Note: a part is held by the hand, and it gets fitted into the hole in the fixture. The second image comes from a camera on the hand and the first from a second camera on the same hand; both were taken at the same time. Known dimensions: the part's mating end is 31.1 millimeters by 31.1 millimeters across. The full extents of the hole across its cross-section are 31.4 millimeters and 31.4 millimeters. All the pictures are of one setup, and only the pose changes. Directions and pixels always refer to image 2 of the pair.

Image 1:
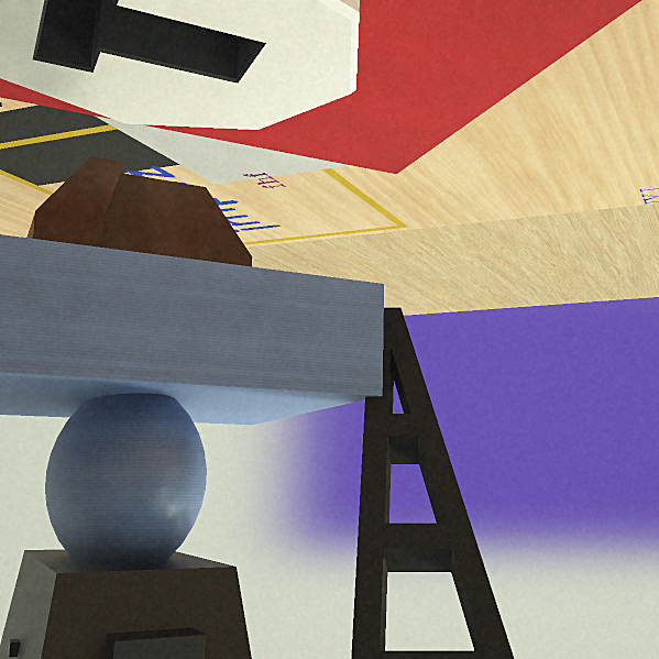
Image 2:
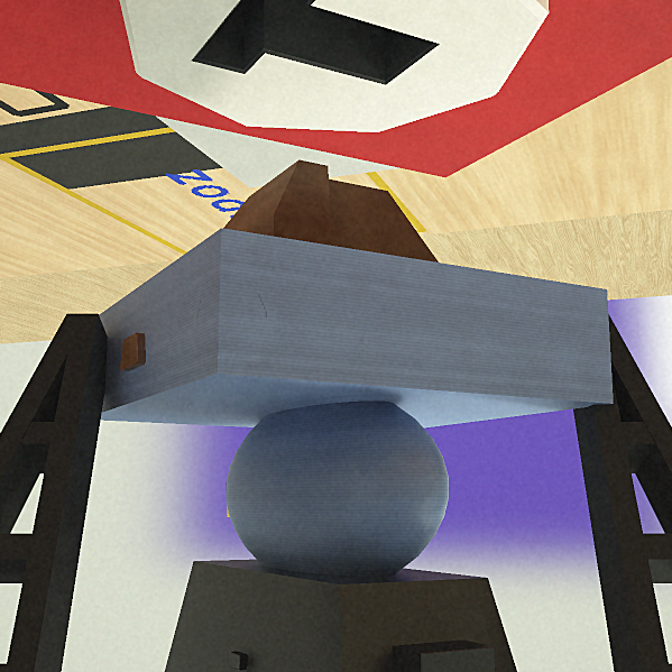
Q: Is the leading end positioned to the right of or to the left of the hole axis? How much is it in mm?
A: 0.0 mm

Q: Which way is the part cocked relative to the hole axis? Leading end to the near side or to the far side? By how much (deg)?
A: 0°

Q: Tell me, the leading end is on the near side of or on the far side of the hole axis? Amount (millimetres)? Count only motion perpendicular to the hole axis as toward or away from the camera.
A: 0.0 mm

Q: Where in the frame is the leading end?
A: (324, 189)

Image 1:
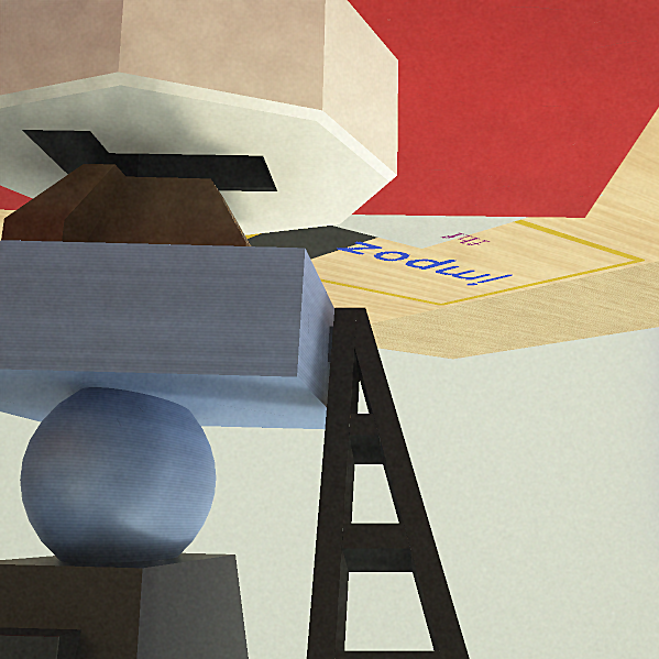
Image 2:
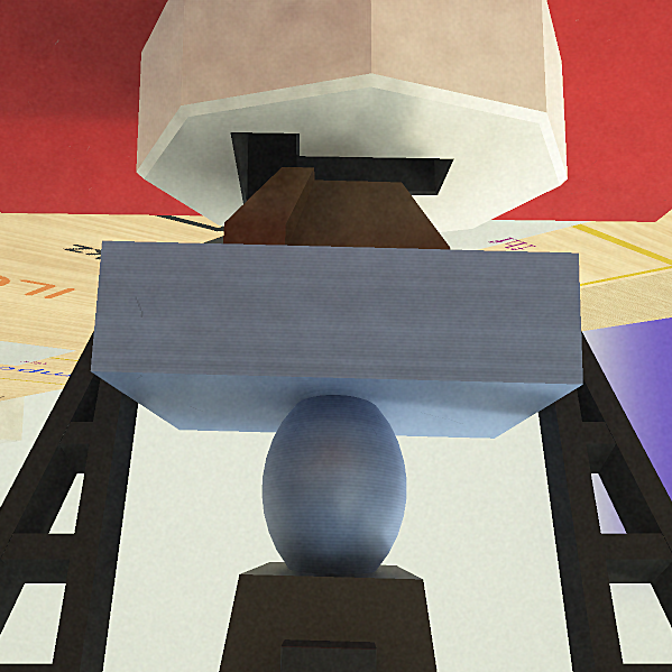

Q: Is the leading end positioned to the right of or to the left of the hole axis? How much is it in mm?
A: right, 0.1 mm

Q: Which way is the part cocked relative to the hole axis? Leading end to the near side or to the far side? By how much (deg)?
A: far side, 2°

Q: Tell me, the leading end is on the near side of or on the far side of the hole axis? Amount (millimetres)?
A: near side, 2.8 mm

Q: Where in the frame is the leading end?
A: (342, 191)

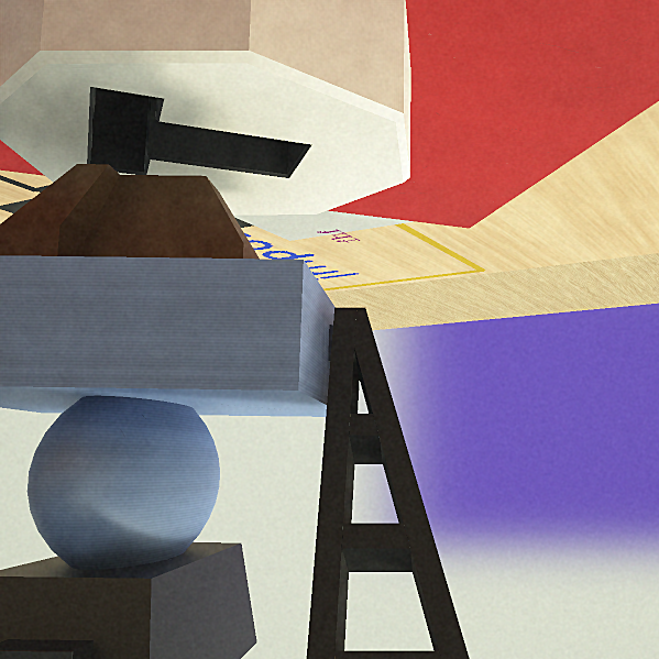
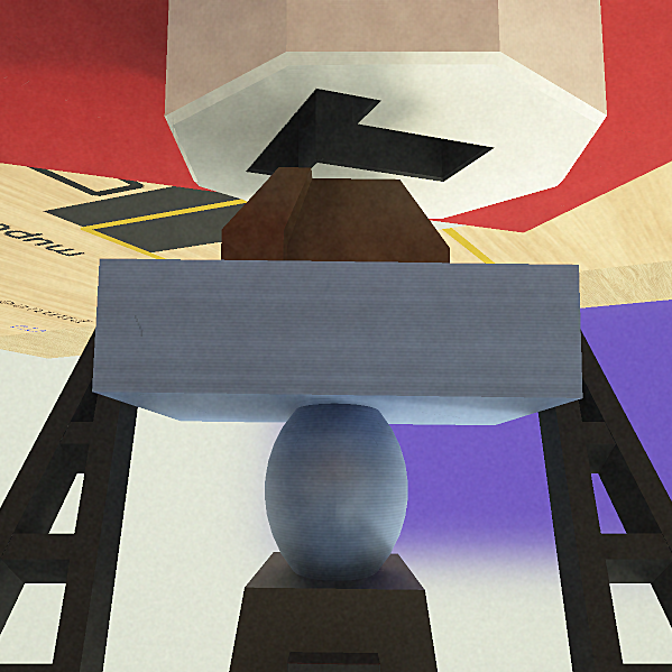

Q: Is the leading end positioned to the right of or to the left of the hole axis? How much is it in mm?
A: left, 5.5 mm

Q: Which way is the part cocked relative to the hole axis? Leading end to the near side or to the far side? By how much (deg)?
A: near side, 2°

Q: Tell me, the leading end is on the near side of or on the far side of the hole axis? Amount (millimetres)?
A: near side, 2.2 mm

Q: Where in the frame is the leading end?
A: (340, 187)

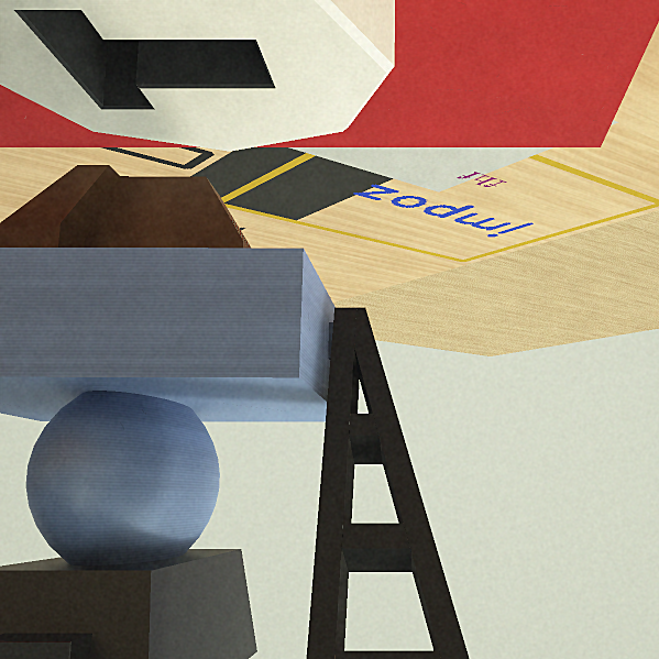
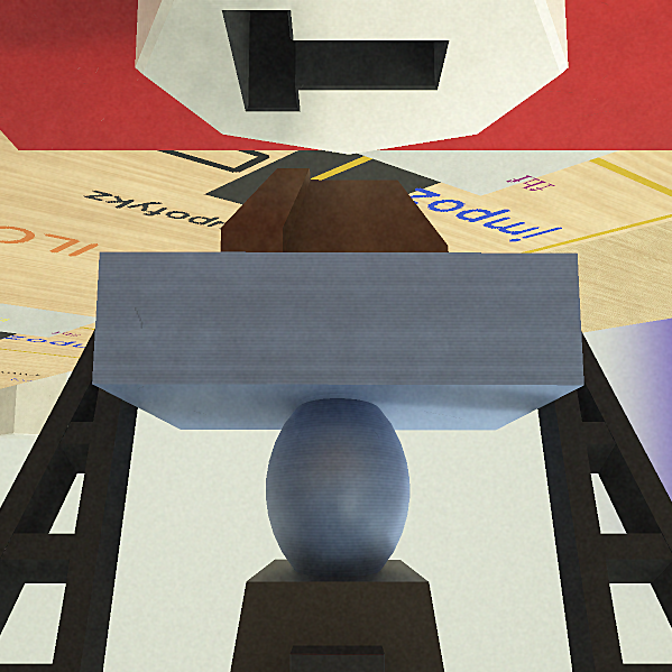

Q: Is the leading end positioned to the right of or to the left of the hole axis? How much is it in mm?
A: left, 0.1 mm

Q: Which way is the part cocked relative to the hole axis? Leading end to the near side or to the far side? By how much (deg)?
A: 0°

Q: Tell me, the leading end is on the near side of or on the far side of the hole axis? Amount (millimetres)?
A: far side, 0.1 mm

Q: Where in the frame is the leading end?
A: (338, 189)
